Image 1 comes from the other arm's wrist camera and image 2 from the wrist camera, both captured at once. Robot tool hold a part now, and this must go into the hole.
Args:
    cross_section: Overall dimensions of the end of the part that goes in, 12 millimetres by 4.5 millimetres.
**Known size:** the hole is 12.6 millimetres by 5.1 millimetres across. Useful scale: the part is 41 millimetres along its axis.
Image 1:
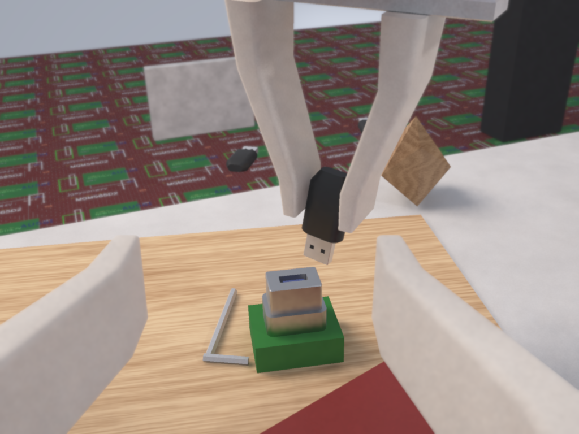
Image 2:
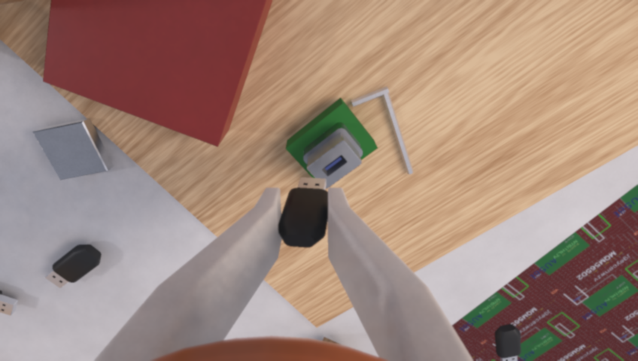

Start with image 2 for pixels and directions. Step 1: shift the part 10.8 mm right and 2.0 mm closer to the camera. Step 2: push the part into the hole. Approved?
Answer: Not yet. Swing the part's rear end 8.4° right and 5.5° closer to the camera, pivoting on its tip. Turn it 38.8° counterclockwise, as seen from its rear end. Then make that move, and guide it straight in.

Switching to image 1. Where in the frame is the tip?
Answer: (317, 258)

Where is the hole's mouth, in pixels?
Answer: (293, 278)

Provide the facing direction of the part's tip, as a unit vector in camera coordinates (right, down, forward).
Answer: [-0.15, 0.89, 0.44]

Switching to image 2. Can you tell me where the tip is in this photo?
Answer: (313, 181)

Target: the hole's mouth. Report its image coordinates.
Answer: (334, 165)

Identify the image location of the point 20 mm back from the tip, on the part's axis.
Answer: (306, 207)

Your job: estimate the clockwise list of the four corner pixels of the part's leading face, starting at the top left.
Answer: (300, 177), (326, 178), (326, 186), (300, 185)

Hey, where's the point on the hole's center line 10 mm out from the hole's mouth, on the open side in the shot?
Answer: (335, 174)

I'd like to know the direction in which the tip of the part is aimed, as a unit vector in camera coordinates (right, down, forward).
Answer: [0.11, -0.52, 0.84]

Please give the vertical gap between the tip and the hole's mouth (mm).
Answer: 11.8

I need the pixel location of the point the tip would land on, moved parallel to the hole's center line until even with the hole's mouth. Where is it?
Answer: (313, 171)

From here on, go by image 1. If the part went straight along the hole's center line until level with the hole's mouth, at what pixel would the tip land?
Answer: (317, 281)
